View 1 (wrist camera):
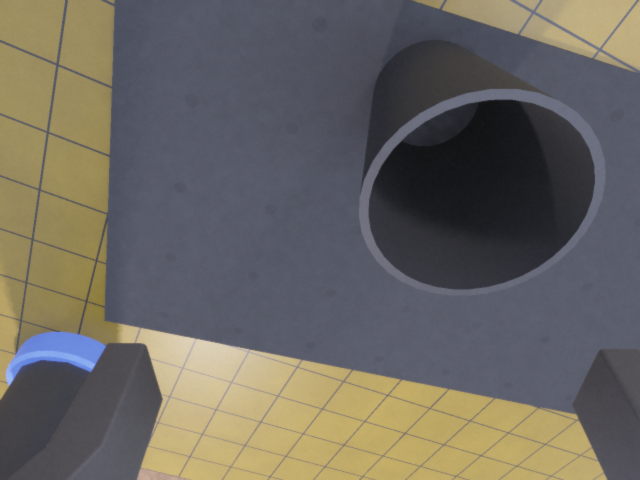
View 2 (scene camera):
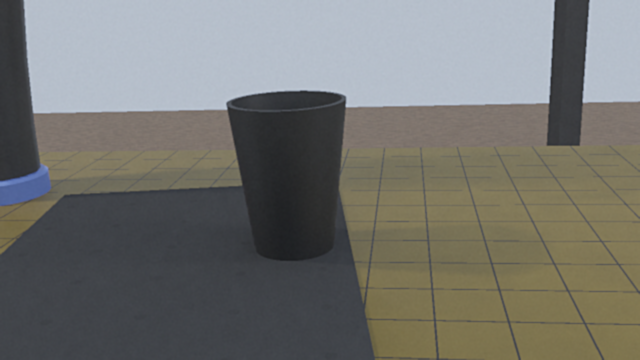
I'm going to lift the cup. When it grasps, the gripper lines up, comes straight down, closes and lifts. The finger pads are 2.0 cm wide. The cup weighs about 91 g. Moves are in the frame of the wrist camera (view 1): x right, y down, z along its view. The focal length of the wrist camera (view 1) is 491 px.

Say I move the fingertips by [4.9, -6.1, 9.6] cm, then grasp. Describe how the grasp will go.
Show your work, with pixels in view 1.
Open fingertips: [347, 166] and [577, 168]
Their height above the table: 8.2 cm
Way in: clear.
The fingers overlap it by 3.2 cm from their tips.
Width at the pads: 8.5 cm
Once gripped, the pads press on it about 5° from head-on.
Weight: about 91 g
Center of mass: [447, 138], 0.2 cm horizontally from the middle of where it's gripped
The pads can hold that.
Answer: It's held firmly, and lifts cleanly.

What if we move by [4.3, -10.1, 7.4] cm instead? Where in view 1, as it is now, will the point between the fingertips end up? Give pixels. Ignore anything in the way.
[463, 53]

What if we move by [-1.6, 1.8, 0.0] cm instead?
[298, 456]

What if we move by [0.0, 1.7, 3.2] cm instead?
[357, 403]

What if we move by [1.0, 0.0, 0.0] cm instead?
[411, 376]

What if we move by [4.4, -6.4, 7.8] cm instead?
[464, 153]

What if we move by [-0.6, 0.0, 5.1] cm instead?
[336, 333]

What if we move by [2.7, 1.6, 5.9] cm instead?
[430, 375]

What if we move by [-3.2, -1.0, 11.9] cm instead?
[275, 284]
